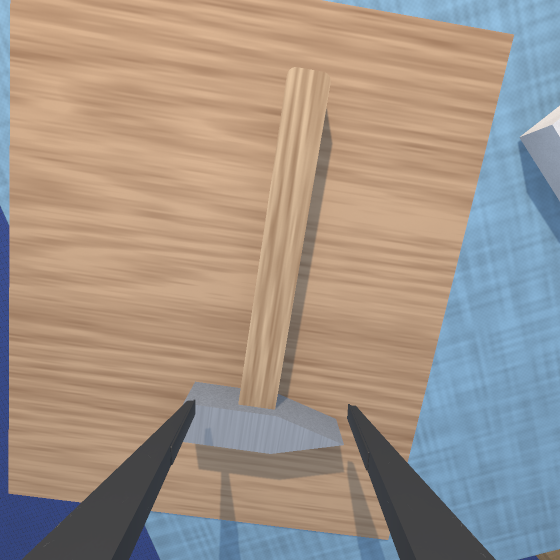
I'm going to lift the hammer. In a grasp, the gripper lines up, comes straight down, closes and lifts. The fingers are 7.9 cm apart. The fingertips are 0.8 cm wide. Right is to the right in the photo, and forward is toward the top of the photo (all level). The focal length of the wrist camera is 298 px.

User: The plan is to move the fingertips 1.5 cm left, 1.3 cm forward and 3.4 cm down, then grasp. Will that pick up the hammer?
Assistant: Yes

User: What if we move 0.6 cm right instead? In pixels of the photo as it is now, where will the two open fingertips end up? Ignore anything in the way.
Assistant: [206, 406] and [358, 411]

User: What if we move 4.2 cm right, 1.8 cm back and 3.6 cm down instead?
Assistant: [276, 399] and [398, 402]
